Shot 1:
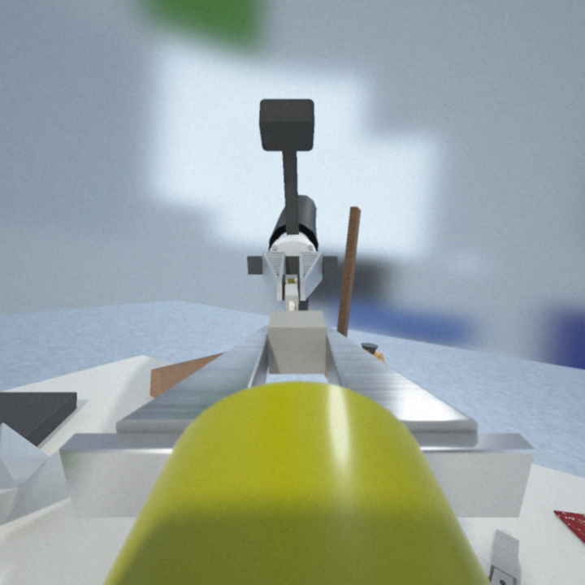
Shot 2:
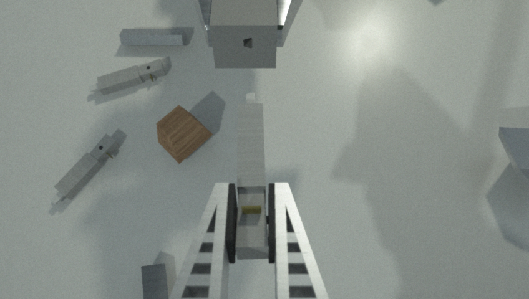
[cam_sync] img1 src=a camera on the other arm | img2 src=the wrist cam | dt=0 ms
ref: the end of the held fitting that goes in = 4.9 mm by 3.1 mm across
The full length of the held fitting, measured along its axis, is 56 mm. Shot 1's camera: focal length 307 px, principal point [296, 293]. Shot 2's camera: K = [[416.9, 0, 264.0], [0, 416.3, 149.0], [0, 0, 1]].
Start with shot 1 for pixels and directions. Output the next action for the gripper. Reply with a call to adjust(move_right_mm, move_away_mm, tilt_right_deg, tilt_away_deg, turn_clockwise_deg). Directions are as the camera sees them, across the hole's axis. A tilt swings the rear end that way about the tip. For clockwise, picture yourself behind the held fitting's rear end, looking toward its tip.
adjust(1.6, 0.9, 2, 0, 0)
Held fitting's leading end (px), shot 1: [291, 308]
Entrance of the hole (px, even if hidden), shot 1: [294, 326]
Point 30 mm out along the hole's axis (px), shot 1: [294, 308]
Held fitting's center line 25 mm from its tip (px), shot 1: [291, 296]
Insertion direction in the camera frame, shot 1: [0.00, 0.26, -0.97]
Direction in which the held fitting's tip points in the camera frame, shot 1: [0.03, 0.25, -0.97]
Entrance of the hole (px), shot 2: [247, 43]
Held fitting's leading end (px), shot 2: [250, 96]
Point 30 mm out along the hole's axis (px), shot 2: [246, 102]
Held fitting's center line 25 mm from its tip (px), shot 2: [251, 157]
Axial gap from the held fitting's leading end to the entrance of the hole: 28.0 mm
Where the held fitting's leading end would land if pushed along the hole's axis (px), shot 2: [251, 41]
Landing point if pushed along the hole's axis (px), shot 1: [291, 325]
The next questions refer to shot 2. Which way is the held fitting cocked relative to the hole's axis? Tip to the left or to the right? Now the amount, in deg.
2° left
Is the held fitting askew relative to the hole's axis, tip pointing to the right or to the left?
Left
